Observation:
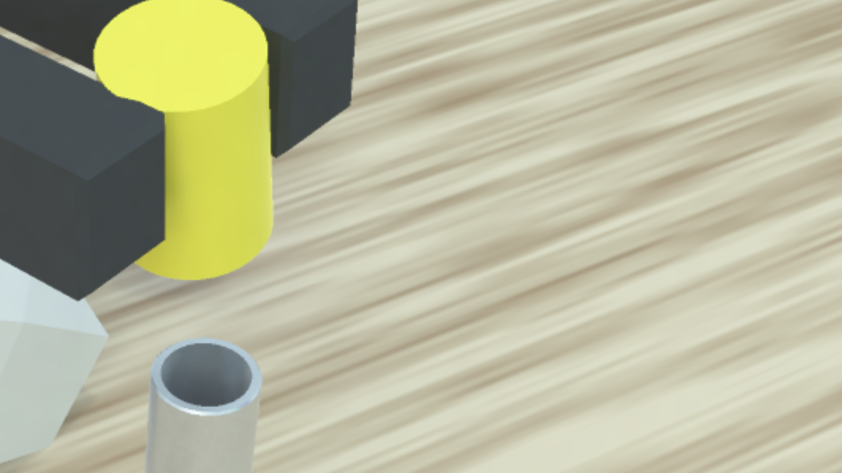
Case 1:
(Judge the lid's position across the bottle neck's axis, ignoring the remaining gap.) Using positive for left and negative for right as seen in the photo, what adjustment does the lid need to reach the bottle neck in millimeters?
-2.8 mm
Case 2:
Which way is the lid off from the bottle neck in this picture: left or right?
left
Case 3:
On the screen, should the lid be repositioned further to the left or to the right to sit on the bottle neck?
It should be repositioned further to the right.
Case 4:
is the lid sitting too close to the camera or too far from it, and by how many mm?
too close to the camera, 2.9 mm
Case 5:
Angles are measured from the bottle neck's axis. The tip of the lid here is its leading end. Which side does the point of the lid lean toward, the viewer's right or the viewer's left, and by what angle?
The viewer's right, 6°
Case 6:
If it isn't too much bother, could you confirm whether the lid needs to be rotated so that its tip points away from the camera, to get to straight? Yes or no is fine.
No
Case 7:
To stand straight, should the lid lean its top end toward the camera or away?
away
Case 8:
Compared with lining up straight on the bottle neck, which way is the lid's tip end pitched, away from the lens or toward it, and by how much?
Away from the lens, 7°
